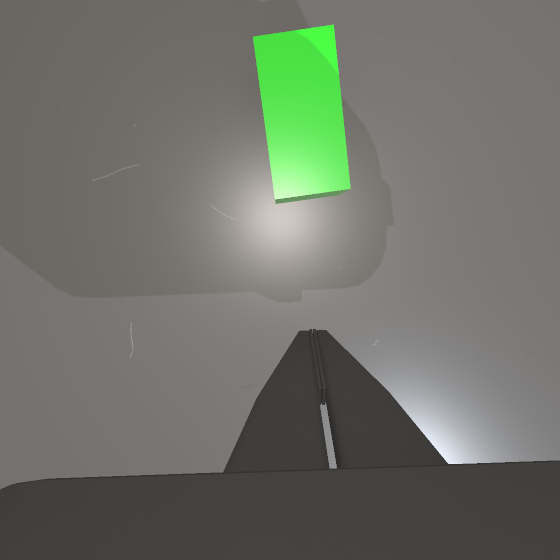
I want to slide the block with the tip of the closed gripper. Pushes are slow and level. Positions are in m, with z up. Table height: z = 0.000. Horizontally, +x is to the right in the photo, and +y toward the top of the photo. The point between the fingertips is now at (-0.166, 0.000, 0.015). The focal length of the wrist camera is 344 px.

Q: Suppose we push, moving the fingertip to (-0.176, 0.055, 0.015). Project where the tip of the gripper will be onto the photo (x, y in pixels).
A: (283, 172)

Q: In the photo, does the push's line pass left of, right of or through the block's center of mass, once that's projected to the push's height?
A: Left of it

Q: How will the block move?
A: It slides, and turns clockwise by about 10° (seen from above).
